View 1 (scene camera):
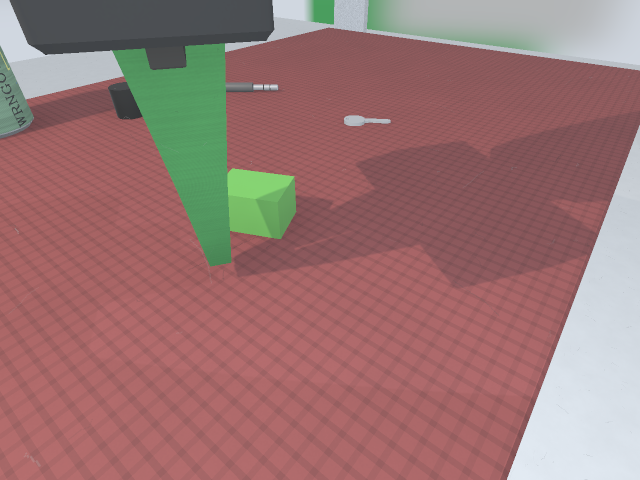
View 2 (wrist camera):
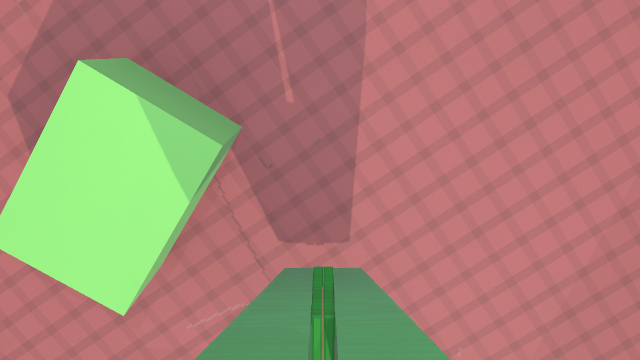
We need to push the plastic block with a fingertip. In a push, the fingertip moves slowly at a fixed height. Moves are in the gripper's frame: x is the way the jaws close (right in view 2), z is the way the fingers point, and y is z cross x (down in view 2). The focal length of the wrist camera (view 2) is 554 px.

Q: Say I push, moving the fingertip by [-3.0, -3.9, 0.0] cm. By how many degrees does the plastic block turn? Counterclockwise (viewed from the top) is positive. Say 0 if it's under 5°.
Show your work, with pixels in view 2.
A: The push goes from [323, 286] to [188, 123].
In view 2, it goes mostly up.
The center of mass is at [125, 179].
The push's line passes right of the center of mass.
Pushing up, right of the center of mass, turns it counterclockwise.
Answer: 44

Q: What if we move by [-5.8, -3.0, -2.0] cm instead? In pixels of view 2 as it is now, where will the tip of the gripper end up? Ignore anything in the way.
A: [20, 181]

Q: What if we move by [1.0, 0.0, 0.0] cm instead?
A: [363, 286]

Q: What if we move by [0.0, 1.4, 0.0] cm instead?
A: [323, 342]
